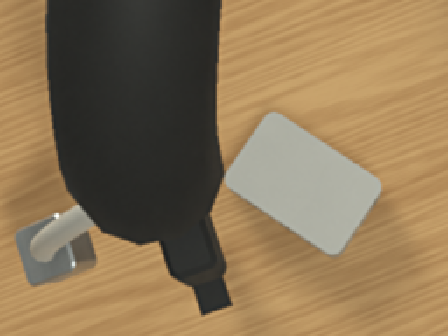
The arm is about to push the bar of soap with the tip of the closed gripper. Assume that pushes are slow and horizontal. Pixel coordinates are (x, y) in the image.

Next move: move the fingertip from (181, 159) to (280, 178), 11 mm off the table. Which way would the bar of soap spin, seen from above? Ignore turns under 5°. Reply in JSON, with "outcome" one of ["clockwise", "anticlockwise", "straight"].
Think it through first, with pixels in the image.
In the image, it goes mostly right.
The center of mass is at (304, 185).
The push's line passes through the center of mass.
Pushing right, through the center of mass, slides it with almost no turn.
Answer: {"outcome": "straight"}
